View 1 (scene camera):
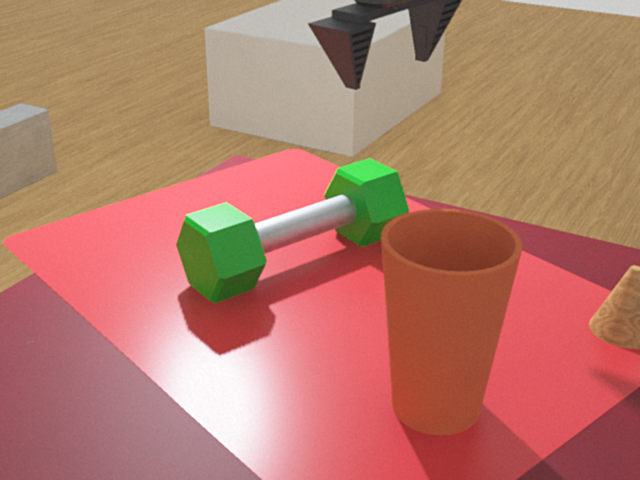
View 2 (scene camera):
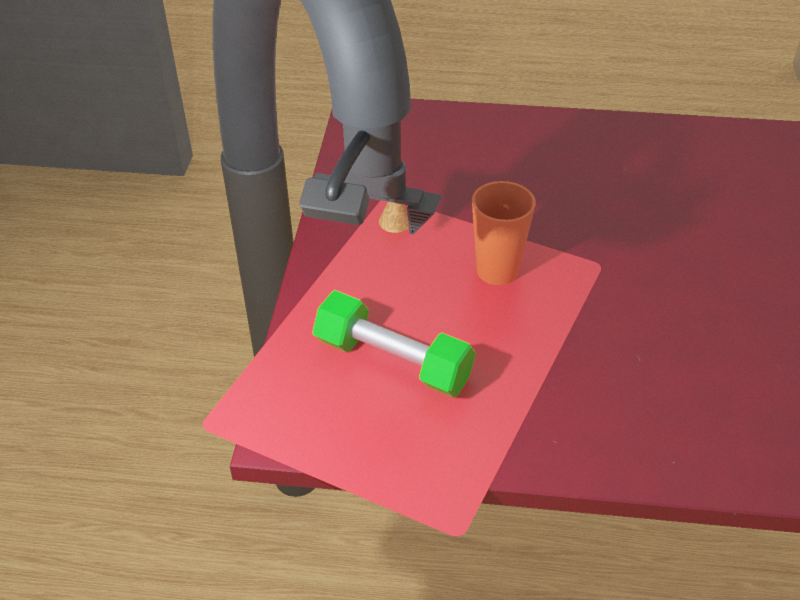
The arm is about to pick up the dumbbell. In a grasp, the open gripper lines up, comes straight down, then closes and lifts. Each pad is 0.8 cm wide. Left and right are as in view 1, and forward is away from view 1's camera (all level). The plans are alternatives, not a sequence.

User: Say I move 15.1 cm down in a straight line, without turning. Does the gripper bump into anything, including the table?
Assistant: Yes.

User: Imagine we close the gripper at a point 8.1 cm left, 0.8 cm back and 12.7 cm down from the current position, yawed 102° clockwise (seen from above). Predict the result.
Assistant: It swings in the fingers, since they grip too far from its center of mass.

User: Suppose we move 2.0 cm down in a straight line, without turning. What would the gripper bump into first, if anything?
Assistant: Nothing

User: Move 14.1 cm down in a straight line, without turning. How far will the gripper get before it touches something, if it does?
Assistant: About 12.0 cm

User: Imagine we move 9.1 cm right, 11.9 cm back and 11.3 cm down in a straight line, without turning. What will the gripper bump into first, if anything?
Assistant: The cup
